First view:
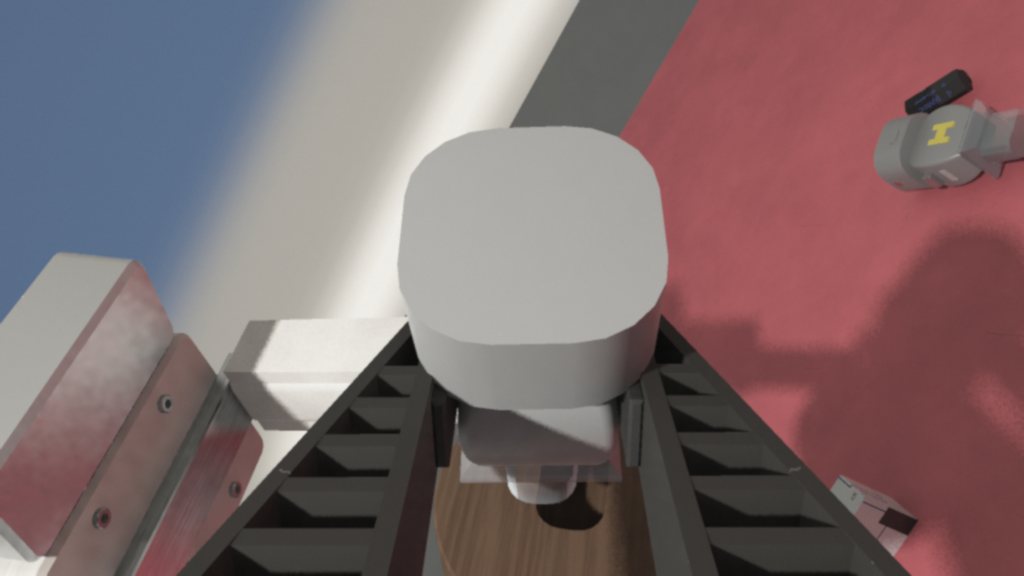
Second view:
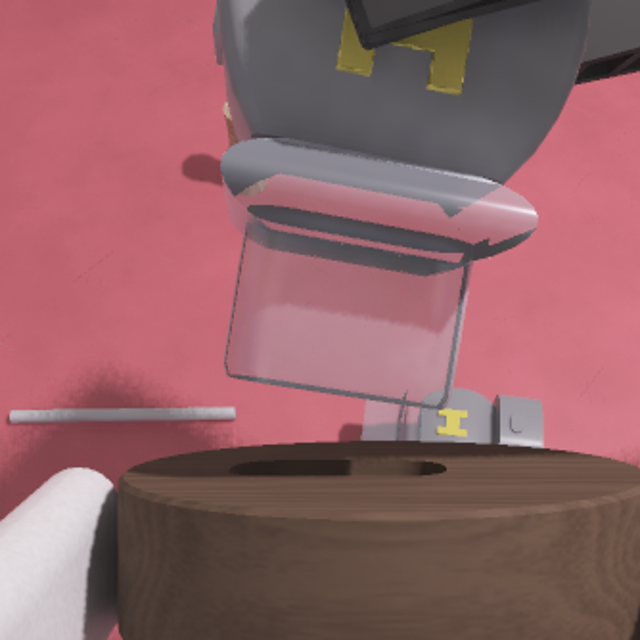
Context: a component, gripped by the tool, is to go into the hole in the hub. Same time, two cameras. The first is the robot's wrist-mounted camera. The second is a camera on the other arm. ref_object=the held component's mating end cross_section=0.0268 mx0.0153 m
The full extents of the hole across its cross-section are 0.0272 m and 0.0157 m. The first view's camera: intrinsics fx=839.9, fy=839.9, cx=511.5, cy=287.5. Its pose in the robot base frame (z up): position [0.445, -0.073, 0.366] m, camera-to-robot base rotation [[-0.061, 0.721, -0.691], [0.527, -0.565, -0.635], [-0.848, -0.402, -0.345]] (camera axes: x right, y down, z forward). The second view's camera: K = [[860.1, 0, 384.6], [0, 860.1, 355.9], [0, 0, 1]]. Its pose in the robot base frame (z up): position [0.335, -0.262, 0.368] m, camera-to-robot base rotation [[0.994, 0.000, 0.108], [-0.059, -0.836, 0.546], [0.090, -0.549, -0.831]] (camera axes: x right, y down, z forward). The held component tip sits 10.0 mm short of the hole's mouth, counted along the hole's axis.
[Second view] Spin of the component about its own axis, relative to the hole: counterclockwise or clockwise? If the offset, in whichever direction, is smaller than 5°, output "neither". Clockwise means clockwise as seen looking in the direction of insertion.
counterclockwise

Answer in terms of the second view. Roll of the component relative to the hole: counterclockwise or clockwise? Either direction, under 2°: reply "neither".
counterclockwise

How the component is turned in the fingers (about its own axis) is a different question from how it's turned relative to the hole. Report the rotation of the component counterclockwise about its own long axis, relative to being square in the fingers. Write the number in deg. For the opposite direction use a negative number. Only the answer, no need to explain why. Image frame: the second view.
0

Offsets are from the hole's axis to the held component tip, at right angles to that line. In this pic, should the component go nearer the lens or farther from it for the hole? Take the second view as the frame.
Farther

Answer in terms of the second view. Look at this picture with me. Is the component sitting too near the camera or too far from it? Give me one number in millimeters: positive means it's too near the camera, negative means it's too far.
+7.6 mm

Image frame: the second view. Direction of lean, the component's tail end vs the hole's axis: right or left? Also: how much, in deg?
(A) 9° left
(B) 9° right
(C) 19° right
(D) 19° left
B

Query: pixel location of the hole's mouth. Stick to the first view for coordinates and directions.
[574, 476]

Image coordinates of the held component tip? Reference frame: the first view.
[541, 448]

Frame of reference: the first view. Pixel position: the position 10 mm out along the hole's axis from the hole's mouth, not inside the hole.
[575, 452]

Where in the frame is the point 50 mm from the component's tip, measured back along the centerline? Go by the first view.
[536, 330]

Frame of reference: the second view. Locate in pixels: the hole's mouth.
[338, 467]

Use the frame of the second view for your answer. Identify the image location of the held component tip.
[335, 391]

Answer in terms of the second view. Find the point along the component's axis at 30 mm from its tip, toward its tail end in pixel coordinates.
[375, 140]

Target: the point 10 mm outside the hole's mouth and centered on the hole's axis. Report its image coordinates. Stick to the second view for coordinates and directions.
[338, 388]

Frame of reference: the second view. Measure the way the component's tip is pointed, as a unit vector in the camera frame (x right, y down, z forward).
[-0.16, 0.99, 0.00]

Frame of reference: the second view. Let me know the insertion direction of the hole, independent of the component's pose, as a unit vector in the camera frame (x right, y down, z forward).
[0.00, 1.00, 0.00]

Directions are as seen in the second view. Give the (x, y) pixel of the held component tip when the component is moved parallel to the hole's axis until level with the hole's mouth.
[335, 476]

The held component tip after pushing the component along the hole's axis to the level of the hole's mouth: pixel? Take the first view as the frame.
[541, 472]
